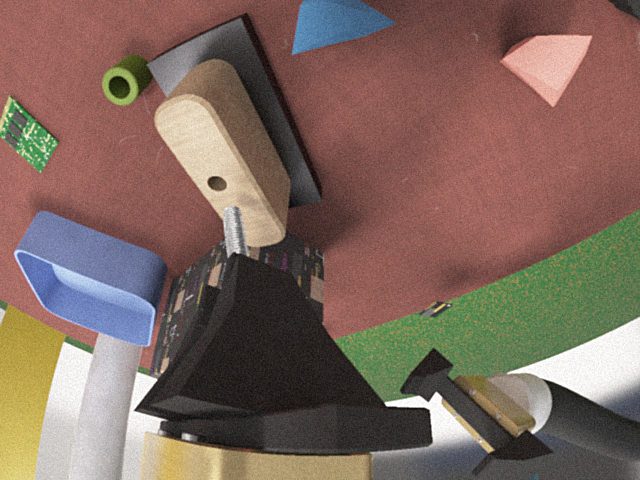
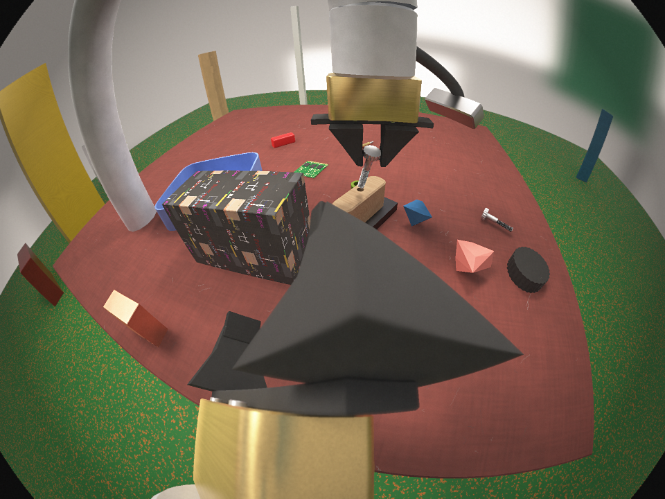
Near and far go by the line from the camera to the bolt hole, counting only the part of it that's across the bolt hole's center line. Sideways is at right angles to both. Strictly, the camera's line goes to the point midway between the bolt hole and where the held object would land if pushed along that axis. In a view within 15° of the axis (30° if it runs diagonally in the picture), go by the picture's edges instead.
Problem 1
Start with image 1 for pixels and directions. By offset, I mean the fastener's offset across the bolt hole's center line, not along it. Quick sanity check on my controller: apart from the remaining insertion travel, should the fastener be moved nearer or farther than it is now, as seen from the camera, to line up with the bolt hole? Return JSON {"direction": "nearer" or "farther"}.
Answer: {"direction": "nearer"}
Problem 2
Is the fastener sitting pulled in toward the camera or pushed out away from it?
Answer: Pushed out away from the camera, 1.8 mm.
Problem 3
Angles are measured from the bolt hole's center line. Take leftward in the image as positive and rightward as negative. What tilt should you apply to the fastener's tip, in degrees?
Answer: -15°
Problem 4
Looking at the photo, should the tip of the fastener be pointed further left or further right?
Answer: It should be pointed further right.
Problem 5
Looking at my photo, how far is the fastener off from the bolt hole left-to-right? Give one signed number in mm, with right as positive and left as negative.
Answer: +9.5 mm
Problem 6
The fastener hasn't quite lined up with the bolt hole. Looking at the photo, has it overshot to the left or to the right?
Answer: It has overshot to the right.
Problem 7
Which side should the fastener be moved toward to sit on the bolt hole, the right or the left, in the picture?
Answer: left
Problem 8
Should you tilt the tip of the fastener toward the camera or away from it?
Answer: toward
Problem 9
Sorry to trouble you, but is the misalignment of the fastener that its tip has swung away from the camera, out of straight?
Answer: Yes
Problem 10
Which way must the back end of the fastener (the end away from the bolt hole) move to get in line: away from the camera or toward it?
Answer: Away from the camera
